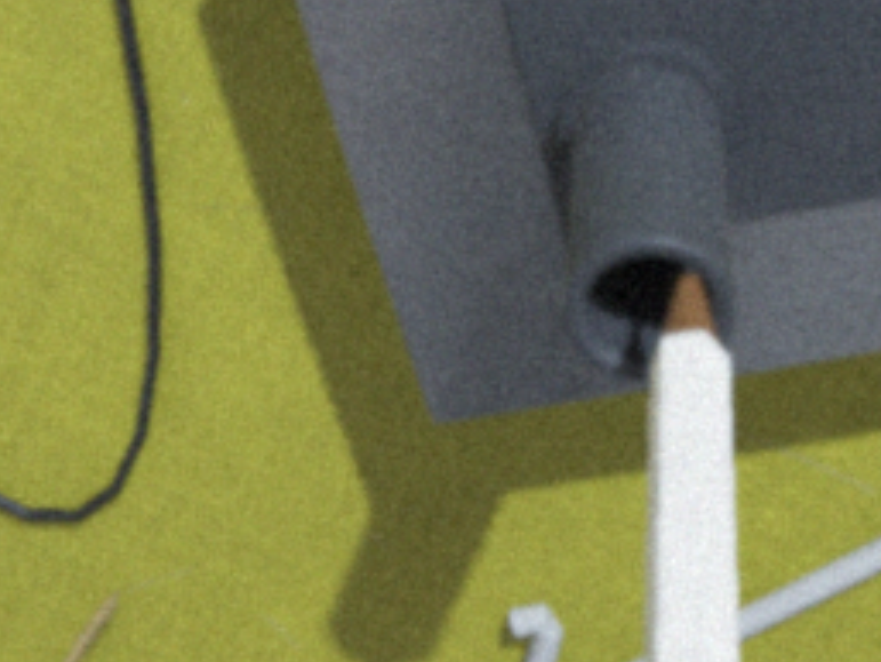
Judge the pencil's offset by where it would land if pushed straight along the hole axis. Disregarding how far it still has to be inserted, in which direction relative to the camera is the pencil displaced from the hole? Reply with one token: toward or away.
toward

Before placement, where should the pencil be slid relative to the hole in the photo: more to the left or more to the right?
It should be slid more to the left.
